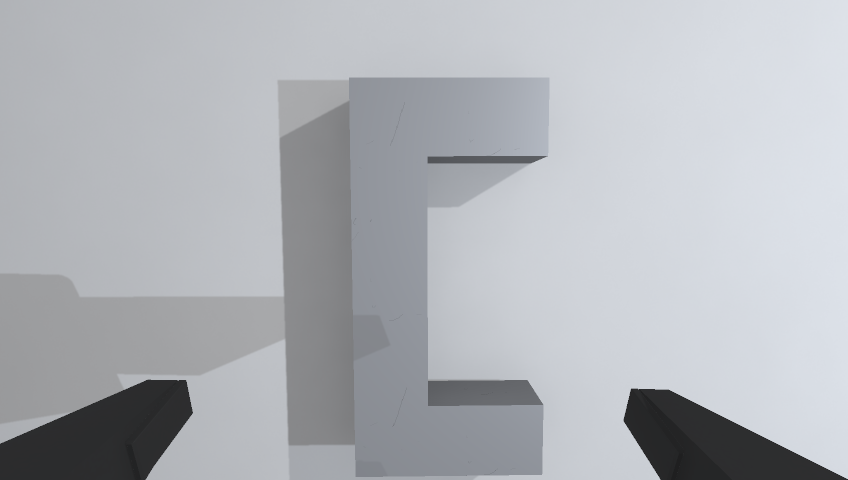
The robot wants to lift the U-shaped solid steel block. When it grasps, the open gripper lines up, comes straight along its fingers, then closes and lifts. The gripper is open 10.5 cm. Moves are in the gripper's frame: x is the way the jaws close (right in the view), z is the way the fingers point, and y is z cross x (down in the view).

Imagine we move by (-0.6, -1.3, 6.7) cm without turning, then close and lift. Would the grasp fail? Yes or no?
No
